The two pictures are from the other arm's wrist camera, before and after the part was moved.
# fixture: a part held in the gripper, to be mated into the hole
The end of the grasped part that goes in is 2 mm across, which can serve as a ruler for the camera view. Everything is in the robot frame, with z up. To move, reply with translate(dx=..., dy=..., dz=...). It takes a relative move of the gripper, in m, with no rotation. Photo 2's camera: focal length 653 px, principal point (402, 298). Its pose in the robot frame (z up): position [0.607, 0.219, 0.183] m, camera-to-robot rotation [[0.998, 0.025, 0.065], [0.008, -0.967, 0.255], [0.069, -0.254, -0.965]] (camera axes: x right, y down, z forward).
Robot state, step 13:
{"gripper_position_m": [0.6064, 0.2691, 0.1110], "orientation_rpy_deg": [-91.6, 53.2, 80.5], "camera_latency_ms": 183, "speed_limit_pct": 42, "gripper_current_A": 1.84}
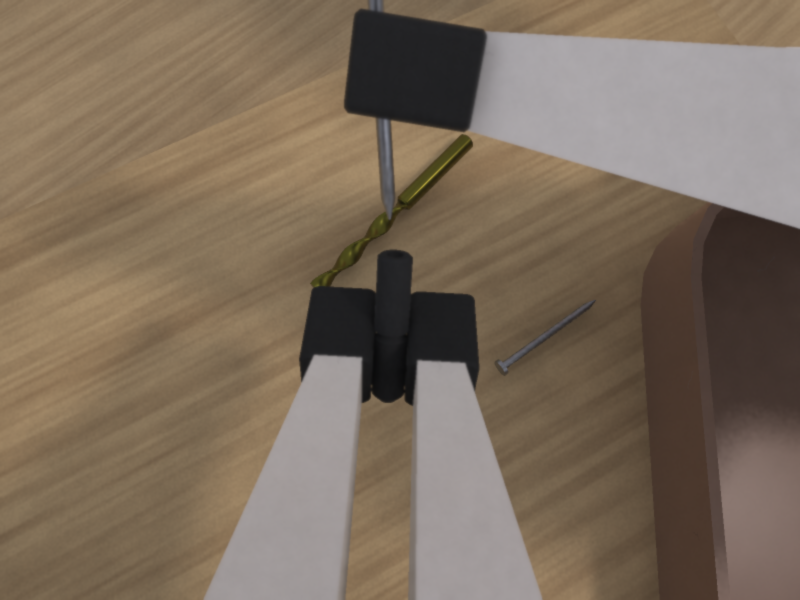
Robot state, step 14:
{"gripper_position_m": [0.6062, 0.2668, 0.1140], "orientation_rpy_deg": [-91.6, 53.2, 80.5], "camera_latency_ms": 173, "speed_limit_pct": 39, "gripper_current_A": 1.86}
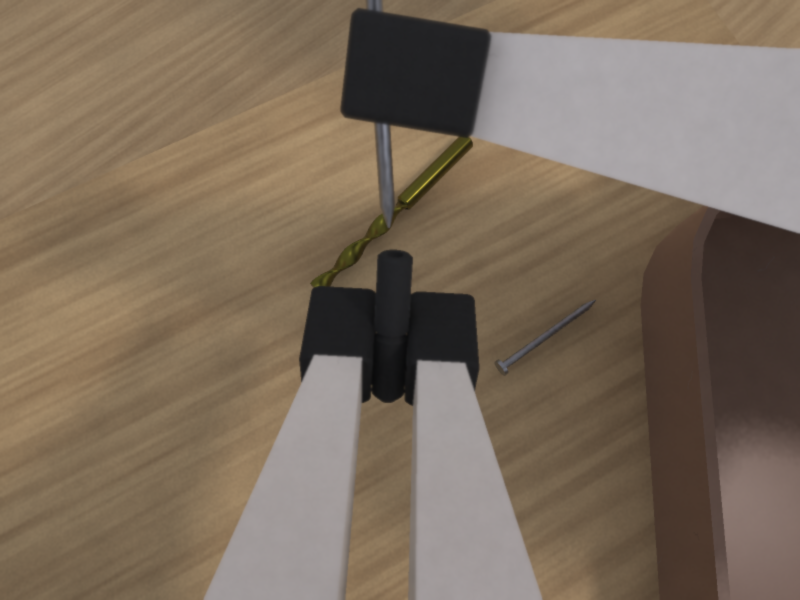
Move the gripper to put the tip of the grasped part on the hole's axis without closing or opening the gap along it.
translate(dx=0.0013, dy=0.0025, dz=-0.0033)
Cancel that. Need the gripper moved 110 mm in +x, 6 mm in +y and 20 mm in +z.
translate(dx=0.1100, dy=0.0060, dz=0.0200)
